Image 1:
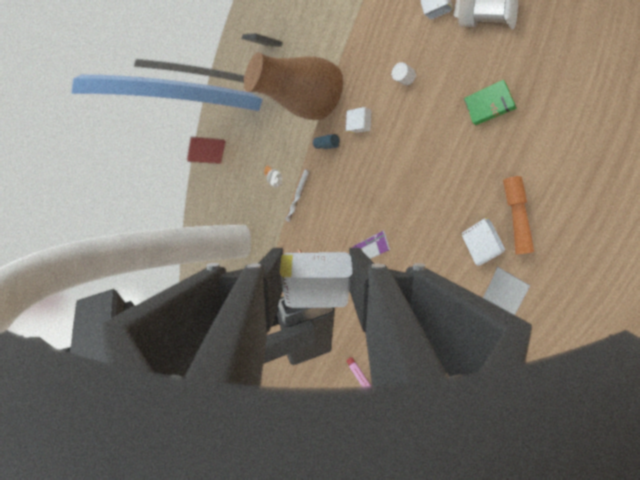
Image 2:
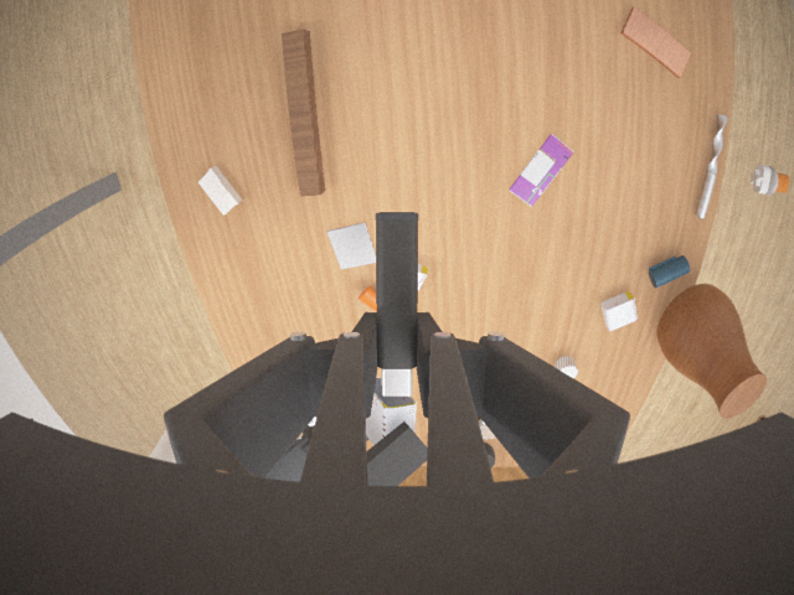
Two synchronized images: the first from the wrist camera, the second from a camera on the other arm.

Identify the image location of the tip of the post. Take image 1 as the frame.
(305, 300)
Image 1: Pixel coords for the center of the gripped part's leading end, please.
(316, 295)
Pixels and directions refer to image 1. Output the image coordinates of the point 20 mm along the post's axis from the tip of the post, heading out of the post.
(304, 278)
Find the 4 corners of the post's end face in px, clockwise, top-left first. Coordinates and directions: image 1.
(276, 300), (325, 284), (334, 299), (283, 317)
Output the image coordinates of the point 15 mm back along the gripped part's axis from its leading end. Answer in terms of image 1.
(316, 279)
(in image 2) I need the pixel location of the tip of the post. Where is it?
(396, 380)
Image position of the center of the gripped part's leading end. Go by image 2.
(388, 390)
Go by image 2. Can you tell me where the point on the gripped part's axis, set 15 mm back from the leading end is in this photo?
(387, 420)
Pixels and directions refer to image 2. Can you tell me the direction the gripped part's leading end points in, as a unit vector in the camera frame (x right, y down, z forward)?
[0.03, -0.99, -0.16]
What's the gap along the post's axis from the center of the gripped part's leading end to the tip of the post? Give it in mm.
7.0 mm
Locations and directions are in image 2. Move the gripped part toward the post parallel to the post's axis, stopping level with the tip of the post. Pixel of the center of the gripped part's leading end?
(387, 376)
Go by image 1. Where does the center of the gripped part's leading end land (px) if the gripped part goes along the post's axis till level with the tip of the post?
(316, 303)
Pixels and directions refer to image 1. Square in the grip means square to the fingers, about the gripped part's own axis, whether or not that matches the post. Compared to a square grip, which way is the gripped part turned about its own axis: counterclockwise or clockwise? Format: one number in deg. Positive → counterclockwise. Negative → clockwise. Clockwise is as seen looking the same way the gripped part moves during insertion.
0.0
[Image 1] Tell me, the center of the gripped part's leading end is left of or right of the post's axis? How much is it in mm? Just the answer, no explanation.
right, 6.0 mm
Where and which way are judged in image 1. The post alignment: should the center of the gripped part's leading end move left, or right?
left
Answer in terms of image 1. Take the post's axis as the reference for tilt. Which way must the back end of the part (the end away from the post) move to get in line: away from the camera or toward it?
Away from the camera
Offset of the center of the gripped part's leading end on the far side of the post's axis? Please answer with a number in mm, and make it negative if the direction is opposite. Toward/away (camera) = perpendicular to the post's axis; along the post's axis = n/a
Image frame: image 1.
-1.9
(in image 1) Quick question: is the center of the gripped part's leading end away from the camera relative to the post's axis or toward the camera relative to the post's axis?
toward
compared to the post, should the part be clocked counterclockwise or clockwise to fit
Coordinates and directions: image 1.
counterclockwise
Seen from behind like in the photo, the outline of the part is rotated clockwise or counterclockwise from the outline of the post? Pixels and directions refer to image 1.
clockwise
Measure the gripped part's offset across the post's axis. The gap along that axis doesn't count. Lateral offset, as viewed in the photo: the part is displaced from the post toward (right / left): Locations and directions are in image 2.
Left
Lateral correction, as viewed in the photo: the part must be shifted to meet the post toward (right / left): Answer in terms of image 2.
Right
